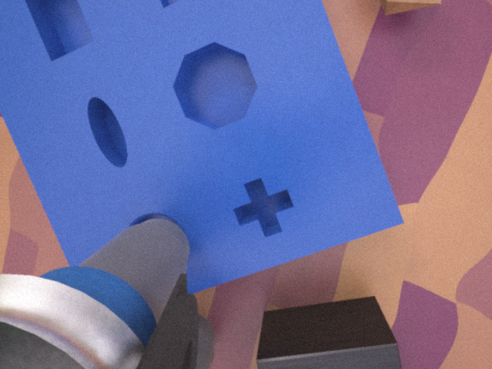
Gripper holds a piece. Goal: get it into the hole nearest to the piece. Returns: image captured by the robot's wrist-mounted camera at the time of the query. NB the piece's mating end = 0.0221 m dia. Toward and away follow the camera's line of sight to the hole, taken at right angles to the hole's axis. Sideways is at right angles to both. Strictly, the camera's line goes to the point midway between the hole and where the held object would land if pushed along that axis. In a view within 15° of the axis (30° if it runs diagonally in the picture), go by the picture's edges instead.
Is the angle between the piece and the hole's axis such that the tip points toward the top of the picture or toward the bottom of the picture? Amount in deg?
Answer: up, 4.3°
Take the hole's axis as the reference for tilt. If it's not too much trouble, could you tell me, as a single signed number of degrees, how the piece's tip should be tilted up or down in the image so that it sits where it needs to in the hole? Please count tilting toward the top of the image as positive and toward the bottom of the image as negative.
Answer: -4.3°
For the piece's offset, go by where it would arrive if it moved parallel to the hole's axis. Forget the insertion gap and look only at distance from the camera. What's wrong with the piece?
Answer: Too close to the camera.
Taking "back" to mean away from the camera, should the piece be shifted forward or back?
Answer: back
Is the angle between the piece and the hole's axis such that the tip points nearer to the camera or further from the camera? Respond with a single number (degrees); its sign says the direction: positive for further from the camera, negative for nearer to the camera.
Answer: 1.5
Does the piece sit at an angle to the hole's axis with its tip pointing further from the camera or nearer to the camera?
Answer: further
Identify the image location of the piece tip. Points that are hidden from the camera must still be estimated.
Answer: (160, 246)
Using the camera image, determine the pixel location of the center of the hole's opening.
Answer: (156, 246)
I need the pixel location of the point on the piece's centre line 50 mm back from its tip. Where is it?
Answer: (71, 353)
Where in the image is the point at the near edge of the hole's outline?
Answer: (178, 226)
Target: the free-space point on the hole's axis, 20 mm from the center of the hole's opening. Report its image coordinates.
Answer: (129, 270)
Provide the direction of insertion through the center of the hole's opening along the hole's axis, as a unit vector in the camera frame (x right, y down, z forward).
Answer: [0.10, -0.11, 0.99]
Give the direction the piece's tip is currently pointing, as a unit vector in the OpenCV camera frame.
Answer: [0.03, -0.14, 0.99]
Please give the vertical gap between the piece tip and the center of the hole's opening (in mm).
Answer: 7.4 mm
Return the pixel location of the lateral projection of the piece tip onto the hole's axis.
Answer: (147, 254)
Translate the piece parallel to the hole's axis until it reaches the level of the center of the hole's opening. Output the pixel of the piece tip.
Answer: (168, 239)
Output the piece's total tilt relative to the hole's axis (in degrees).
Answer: 4.5°
